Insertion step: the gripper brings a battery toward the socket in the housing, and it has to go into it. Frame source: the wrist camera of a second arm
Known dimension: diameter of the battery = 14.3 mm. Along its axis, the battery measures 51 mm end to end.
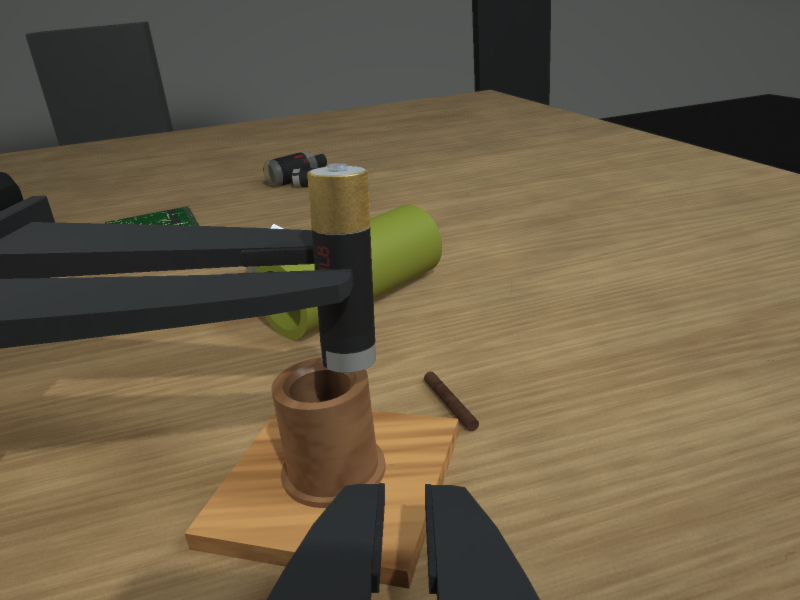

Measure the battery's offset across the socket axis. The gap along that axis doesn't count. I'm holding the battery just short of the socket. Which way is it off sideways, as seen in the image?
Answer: Right.

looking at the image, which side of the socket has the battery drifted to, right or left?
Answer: right

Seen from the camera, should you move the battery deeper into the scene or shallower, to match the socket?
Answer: Deeper

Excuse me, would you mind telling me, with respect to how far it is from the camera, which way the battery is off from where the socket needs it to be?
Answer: Too near the camera

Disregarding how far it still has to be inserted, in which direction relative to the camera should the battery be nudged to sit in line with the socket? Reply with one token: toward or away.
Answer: away

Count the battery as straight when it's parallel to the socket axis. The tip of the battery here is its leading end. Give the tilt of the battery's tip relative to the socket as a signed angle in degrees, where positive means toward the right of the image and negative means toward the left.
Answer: -4°

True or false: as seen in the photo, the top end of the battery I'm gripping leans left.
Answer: False

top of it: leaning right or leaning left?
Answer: right

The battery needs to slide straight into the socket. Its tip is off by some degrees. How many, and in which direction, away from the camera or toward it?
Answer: 5 degrees, toward the camera.

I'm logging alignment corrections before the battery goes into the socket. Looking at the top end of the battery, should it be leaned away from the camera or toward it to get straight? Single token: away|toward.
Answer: toward

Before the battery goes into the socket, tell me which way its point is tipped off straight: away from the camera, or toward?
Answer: Toward
